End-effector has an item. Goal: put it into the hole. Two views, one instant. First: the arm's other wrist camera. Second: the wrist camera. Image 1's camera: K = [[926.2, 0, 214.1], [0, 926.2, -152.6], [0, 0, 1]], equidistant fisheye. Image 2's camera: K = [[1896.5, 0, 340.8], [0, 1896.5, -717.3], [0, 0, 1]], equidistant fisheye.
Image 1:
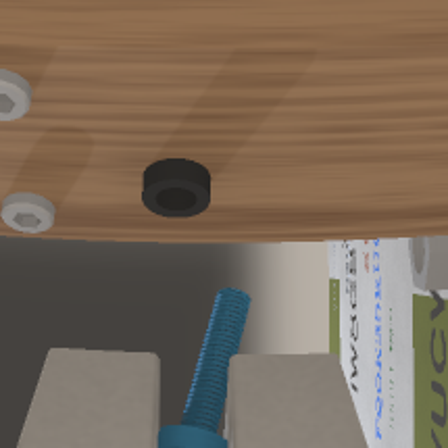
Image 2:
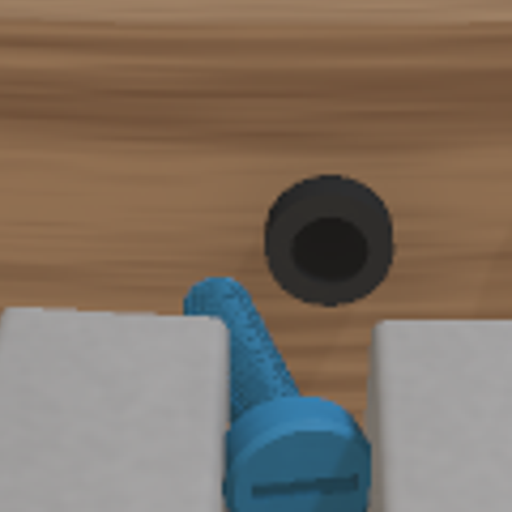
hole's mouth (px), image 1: (176, 199)
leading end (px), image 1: (234, 296)
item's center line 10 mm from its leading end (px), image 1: (206, 398)
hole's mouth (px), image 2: (329, 251)
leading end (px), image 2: (215, 304)
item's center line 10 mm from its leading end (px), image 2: (267, 413)
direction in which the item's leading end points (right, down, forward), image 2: [-0.26, 0.07, 0.96]
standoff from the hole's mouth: 0.9 cm
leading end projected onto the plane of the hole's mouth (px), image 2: (223, 222)
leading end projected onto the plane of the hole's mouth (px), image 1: (232, 209)

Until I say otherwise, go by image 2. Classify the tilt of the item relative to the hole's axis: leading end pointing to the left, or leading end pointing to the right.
left

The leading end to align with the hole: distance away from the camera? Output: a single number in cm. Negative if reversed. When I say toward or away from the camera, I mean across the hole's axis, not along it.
0.1

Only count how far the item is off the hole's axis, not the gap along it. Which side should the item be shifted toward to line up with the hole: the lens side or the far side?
the far side
